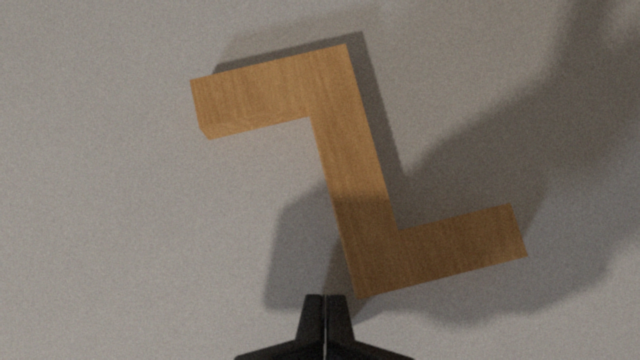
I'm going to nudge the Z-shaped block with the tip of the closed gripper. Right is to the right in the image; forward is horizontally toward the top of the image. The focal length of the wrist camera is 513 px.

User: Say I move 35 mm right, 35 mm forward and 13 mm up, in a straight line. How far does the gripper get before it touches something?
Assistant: About 6 mm

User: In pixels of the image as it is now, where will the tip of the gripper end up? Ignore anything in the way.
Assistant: (432, 208)

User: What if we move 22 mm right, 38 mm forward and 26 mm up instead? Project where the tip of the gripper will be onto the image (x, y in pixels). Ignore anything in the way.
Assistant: (397, 193)

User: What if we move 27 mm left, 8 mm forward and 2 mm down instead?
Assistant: (246, 291)

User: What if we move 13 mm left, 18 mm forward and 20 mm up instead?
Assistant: (282, 260)

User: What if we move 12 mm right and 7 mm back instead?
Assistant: (361, 336)

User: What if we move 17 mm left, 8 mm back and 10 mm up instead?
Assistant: (273, 343)
